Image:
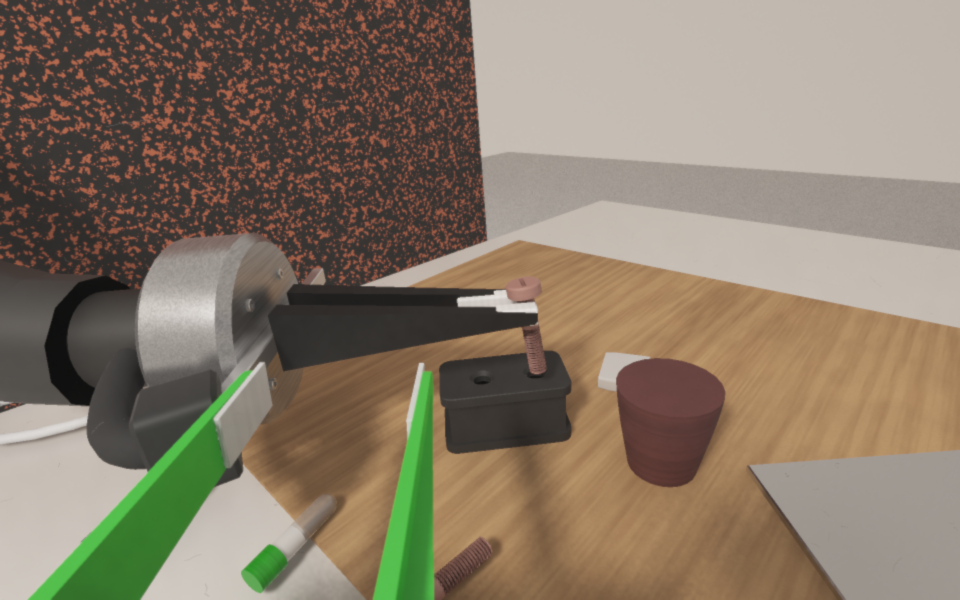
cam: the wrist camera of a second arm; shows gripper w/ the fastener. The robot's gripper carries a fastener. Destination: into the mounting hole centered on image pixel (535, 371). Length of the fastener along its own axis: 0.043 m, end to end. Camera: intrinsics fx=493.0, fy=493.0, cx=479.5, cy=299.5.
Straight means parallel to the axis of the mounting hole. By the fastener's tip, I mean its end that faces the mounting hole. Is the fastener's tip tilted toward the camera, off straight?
Yes.
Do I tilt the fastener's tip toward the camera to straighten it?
No.
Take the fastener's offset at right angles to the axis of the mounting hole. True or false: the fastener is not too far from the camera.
True
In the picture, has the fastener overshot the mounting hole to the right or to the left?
It has overshot to the right.
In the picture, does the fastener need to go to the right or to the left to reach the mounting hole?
It needs to go to the left.
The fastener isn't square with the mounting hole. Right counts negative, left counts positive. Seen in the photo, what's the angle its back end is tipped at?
7°
